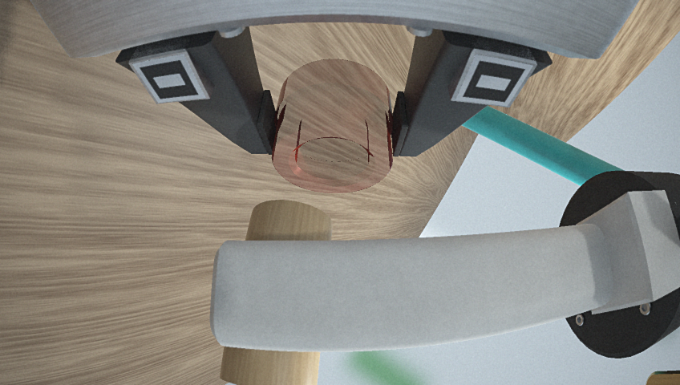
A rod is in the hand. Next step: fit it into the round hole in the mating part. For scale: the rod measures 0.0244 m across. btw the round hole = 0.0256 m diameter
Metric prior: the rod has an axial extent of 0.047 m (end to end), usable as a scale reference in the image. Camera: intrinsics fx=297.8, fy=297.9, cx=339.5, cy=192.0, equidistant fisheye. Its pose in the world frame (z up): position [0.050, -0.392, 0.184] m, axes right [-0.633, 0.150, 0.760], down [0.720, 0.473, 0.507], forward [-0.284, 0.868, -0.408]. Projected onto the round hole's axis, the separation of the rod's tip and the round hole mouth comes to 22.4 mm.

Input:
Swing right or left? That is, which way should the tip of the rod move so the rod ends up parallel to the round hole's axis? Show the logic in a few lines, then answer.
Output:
Tip at (291, 221)
30 mm back along its center line: (275, 322)
If it were straight, that would be at (283, 323)
The difference has a component of 7.4 px left
At about 3.77 px/mm, that's 7.4 / 3.77 = 2.0 mm
Its rear end leans asin(2.0 / 30) = 4° that way, so its tip points right
Answer: left
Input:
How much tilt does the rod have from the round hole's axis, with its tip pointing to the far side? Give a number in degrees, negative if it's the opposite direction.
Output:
4
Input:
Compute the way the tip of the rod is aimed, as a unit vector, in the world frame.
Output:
[-0.81, 0.09, -0.59]
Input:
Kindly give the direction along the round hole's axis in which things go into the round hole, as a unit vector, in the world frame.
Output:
[-0.78, 0.00, -0.62]
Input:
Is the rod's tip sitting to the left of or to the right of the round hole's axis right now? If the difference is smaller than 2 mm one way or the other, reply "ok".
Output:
left
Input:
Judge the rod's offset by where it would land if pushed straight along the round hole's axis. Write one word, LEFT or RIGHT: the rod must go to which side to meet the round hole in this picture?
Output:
RIGHT
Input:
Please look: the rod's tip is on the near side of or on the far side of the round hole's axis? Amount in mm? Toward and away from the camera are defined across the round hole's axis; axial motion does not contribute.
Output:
2.2 mm to the near side
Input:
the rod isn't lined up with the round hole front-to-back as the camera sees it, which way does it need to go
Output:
back, away from the camera
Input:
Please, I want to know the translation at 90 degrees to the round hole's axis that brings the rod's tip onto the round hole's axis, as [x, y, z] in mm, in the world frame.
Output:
[-6.5, 5.1, 8.1]
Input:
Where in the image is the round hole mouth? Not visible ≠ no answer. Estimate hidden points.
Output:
(331, 165)
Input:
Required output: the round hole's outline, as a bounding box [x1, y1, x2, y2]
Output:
[294, 142, 369, 183]
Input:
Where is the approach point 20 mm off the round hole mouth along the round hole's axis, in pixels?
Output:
(329, 219)
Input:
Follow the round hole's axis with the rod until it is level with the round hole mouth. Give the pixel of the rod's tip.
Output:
(298, 159)
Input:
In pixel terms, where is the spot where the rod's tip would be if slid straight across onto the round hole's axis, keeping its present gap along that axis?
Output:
(329, 226)
